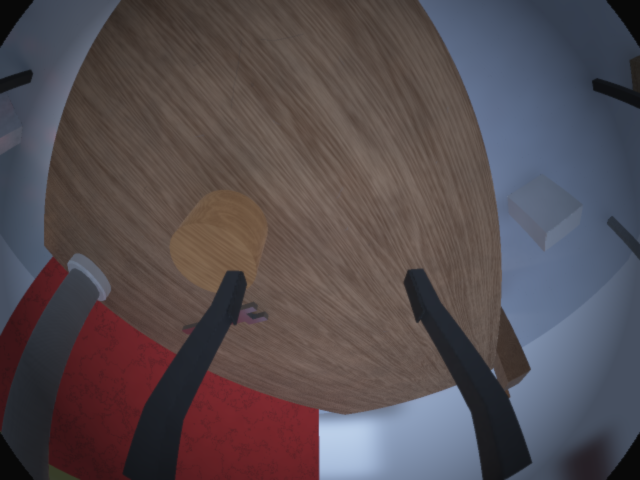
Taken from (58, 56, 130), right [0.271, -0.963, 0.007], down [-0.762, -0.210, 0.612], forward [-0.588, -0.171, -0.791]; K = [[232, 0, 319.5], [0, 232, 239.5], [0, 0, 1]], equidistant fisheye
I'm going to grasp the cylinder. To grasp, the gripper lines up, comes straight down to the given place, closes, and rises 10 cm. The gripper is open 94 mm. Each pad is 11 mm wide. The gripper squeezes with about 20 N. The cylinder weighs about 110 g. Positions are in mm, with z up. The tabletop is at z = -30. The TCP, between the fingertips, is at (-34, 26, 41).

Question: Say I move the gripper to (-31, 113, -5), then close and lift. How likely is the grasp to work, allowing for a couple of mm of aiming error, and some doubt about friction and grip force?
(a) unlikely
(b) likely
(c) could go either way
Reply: a
